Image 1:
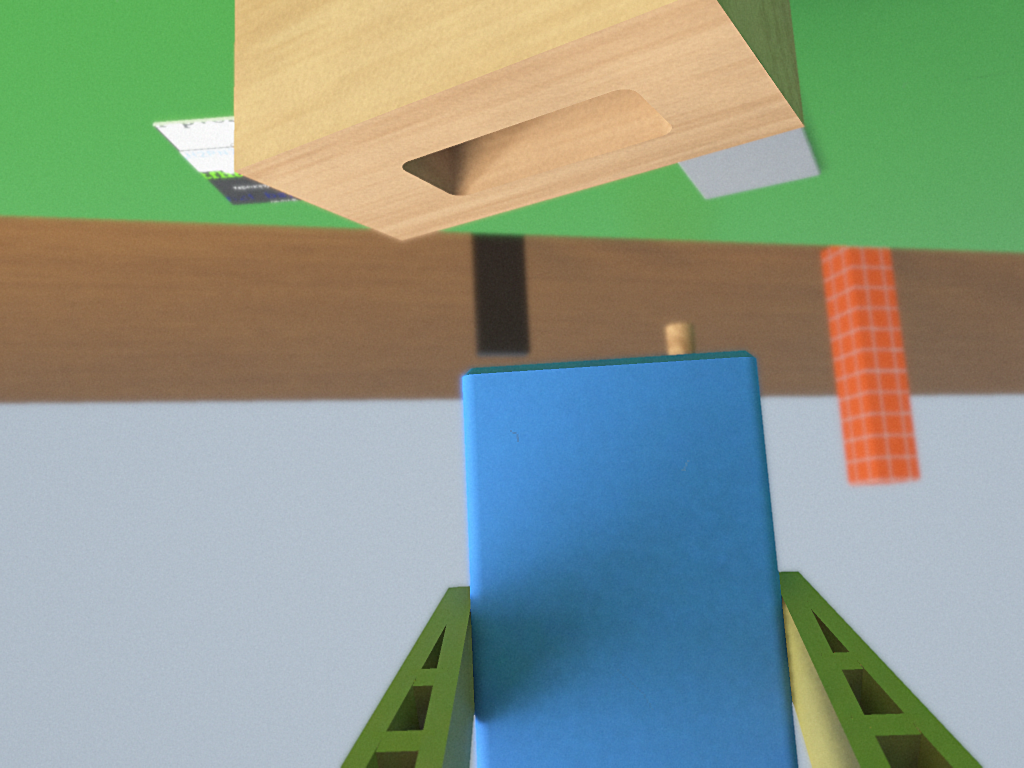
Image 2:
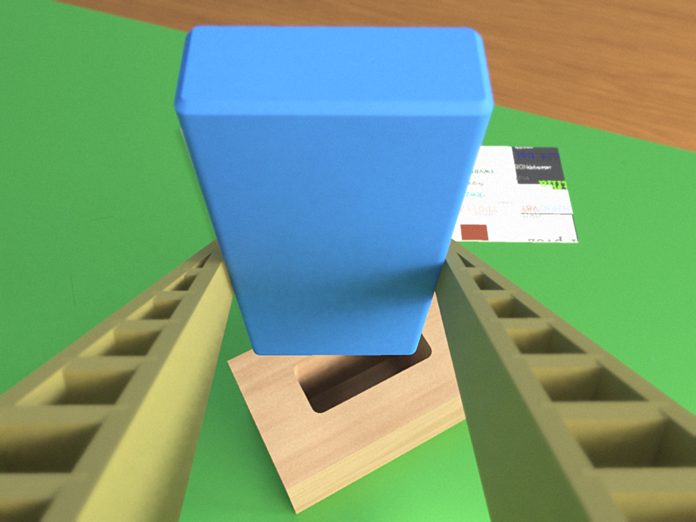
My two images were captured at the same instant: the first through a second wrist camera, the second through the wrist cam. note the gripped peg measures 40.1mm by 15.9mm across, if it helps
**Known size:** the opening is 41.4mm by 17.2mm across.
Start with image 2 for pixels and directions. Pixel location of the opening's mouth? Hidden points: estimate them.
(363, 360)

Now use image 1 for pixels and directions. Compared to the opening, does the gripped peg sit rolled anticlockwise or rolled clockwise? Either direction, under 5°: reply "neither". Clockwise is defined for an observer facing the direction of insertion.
clockwise

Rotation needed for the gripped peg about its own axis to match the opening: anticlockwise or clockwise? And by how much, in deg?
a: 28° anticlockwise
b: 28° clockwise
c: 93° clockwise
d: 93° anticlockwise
a

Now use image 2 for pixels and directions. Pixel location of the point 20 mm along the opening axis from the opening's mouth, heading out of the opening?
(366, 335)

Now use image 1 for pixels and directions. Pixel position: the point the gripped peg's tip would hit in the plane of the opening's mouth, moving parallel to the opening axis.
(589, 130)

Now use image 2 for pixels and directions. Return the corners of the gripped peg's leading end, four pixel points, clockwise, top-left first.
(261, 302), (408, 302), (411, 351), (257, 352)

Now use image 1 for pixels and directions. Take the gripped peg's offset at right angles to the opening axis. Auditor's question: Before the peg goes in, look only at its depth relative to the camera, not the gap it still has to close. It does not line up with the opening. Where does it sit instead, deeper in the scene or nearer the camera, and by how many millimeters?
Nearer the camera, 4.6 mm

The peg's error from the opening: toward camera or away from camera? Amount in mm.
Toward camera, 4.6 mm.

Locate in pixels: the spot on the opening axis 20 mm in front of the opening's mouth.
(539, 271)

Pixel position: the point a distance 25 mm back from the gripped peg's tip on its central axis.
(618, 545)

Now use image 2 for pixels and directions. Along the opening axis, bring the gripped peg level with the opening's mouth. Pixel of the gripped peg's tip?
(334, 375)

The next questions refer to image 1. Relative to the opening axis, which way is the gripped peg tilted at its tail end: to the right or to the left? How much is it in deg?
0°

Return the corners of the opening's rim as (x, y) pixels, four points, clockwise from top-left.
(395, 165), (630, 85), (677, 131), (457, 198)

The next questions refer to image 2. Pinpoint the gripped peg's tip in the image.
(334, 326)

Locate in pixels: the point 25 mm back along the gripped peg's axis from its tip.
(334, 280)

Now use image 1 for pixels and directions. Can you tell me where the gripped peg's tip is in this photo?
(605, 368)

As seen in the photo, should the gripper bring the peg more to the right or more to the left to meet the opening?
It should bring it more to the left.

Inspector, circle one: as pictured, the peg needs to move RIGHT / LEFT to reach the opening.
Left

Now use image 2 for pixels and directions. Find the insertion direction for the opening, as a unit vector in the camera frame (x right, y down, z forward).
[-0.02, 0.50, 0.87]

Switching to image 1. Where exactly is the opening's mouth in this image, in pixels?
(532, 148)

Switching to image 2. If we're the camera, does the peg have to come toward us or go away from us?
away from us

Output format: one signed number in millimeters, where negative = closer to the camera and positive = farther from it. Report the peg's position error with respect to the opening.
-5.2
